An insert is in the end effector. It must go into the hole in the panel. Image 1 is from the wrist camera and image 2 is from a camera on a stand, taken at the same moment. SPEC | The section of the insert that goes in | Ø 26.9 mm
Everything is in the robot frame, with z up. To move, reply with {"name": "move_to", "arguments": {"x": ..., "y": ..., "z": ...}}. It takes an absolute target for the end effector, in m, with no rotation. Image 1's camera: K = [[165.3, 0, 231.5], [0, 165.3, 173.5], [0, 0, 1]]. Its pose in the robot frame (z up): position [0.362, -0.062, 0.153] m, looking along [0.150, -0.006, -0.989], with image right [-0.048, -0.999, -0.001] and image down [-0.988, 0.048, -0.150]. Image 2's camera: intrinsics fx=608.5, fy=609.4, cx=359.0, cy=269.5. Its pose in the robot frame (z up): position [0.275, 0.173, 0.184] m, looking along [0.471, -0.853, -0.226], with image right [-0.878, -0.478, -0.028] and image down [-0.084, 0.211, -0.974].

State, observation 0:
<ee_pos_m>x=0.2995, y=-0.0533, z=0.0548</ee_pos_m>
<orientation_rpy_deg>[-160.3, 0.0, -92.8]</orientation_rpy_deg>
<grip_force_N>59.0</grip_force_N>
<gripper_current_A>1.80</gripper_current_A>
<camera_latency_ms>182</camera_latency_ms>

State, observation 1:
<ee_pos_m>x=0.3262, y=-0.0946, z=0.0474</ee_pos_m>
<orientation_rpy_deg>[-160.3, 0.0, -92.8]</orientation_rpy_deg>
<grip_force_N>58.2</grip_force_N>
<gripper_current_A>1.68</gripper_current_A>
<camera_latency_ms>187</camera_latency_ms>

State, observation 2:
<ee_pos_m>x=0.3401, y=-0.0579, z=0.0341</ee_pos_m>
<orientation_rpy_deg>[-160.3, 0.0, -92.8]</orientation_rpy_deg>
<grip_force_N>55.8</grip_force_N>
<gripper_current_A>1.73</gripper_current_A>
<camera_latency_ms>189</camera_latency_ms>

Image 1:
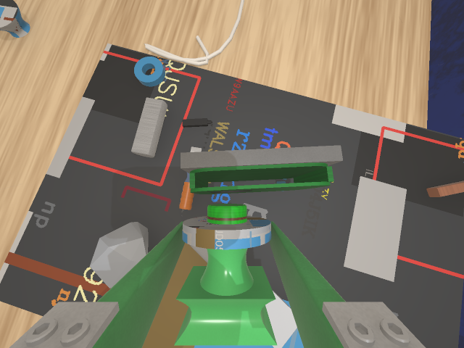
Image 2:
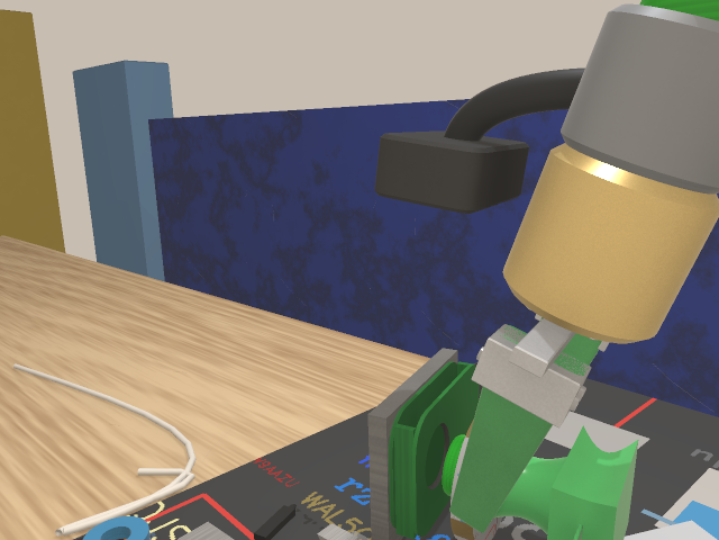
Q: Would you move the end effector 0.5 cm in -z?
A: {"name": "move_to", "arguments": {"x": 0.3401, "y": -0.0579, "z": 0.0291}}
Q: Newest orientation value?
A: [-160.3, 0.0, -92.8]
